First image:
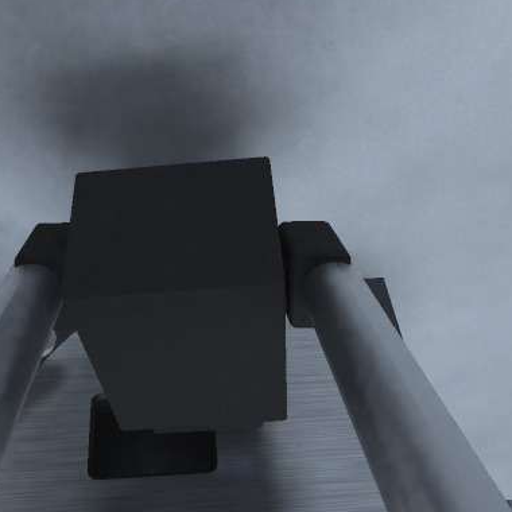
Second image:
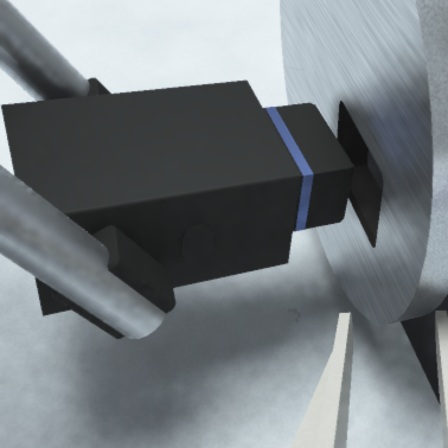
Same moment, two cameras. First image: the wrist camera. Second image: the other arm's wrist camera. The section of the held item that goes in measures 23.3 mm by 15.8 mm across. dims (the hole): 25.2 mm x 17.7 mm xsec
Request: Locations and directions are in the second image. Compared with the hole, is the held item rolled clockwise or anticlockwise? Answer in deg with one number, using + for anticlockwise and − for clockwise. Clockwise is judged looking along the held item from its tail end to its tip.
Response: -2
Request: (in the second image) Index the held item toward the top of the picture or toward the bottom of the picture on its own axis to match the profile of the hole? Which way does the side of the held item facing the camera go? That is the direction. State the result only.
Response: up
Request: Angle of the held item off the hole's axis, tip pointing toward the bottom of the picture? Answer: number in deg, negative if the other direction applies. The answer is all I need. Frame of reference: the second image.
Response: 0
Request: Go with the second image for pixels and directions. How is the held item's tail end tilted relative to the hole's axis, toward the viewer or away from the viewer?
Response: toward
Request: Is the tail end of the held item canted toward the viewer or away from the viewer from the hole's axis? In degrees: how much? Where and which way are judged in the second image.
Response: toward, 7°
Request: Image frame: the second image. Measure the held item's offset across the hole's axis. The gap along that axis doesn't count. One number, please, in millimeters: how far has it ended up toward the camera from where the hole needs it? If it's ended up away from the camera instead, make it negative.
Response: -14 mm
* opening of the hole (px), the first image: (152, 431)
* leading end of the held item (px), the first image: (208, 397)
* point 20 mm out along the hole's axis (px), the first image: (146, 382)
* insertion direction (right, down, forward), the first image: [0.01, 0.72, 0.69]
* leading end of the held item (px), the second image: (329, 161)
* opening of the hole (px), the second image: (357, 173)
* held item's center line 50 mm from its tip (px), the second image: (92, 198)
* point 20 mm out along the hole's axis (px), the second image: (261, 188)
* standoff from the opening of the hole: 2 mm
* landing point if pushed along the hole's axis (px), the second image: (336, 160)
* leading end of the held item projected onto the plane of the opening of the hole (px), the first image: (208, 401)
